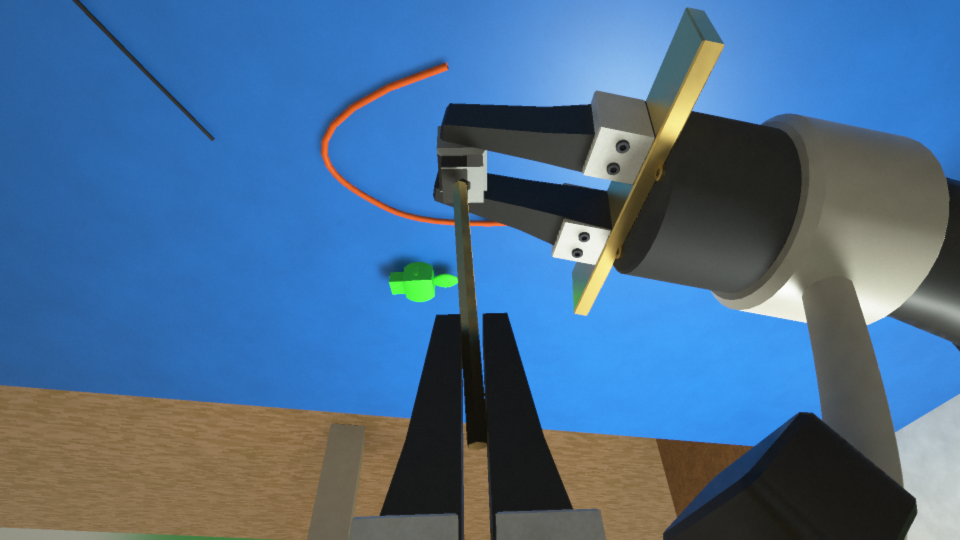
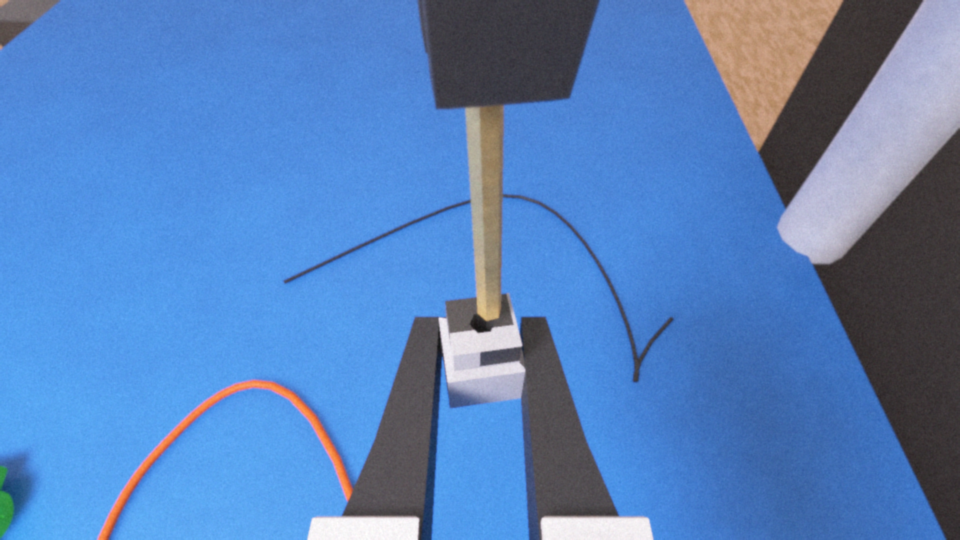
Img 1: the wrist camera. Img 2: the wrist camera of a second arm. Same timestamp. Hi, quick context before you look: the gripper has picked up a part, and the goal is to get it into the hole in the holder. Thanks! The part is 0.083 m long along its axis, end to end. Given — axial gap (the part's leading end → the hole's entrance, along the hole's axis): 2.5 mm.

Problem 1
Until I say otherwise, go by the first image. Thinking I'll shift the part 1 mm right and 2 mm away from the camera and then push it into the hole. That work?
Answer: Not yet. Swing the part's back end 2.4° left and 3.1° toward the camera, pivoting on its leading end. Twist it 5.9° clockwise, as seen from its back end. Then make that move, and slide it straight in.
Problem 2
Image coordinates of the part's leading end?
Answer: (459, 186)
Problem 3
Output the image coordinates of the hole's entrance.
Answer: (462, 185)
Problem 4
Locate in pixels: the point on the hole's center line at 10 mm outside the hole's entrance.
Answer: (463, 205)
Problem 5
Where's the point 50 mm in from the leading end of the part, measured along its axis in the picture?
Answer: (468, 314)
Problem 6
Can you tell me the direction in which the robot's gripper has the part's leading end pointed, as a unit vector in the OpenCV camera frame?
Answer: [-0.07, -0.76, 0.65]
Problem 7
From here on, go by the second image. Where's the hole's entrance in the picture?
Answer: (482, 322)
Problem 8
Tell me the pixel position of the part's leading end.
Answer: (489, 311)
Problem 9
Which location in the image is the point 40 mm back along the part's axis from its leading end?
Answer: (486, 163)
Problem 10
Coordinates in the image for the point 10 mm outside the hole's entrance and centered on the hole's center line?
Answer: (483, 294)
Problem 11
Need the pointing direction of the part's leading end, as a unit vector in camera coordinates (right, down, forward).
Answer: [0.03, 0.56, 0.83]
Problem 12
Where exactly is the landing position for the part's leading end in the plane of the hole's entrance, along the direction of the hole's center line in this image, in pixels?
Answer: (489, 317)
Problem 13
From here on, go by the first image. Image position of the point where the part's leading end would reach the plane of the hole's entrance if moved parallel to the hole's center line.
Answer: (459, 181)
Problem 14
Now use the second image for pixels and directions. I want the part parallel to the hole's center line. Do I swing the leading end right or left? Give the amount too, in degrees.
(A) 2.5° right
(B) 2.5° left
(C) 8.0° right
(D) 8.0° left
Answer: B
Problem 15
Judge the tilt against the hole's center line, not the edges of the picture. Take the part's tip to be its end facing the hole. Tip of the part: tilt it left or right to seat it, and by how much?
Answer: Left by 2.5°
